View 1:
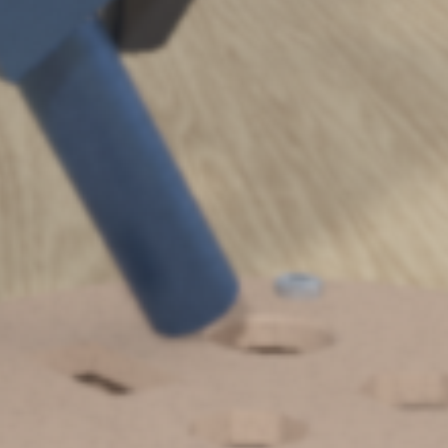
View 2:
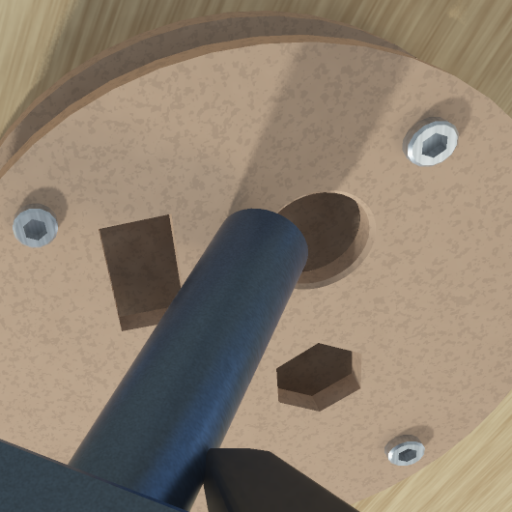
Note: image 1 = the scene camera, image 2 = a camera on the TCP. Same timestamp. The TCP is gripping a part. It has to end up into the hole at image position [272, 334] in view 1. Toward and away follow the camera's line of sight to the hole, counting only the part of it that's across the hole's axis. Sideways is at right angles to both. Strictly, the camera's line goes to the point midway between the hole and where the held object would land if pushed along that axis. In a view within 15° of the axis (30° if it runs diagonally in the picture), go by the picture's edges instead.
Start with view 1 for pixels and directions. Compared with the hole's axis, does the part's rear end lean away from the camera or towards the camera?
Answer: towards
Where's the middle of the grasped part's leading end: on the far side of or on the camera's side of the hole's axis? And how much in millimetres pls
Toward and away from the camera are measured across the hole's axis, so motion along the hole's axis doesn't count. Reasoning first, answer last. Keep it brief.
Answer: View 1: tip at (193, 301), hole at (272, 334)
View 2: tip at (261, 245), hole at (316, 242)
Let g be the gap along the axis, d the offset away from view 1's camera, and s the offset to the right in view 1
s ≈ -9.4 mm
In view 1 it looks 3.6 mm out along the axis: 0.96 g + 0.28 d = 3.6
In view 2 it looks -5.9 mm across the axis (right is positive): 0.9 d + 0.43 s = -5.9
Solving: g = 4.4 mm, d = -2.1 mm
=> camera's side, 2.1 mm
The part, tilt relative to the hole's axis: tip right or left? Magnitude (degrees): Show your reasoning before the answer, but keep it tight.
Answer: Tip at (193, 301)
30 mm back along its center line: (89, 110)
If it were straight, that would be at (199, 50)
The difference has a component of 106.0 px left
At about 8.77 px/mm, that's 106.0 / 8.77 = 12.1 mm
Its rear end leans asin(12.1 / 30) = 24° that way, so its tip points right
=> right, 24 degrees
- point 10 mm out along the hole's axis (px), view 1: (274, 252)
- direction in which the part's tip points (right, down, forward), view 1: [0.37, 0.77, 0.52]
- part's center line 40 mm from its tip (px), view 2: (128, 486)
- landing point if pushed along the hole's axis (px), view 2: (252, 229)
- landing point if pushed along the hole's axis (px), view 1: (192, 337)
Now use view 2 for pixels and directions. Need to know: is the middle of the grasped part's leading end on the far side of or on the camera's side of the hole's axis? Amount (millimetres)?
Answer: camera's side, 7.2 mm
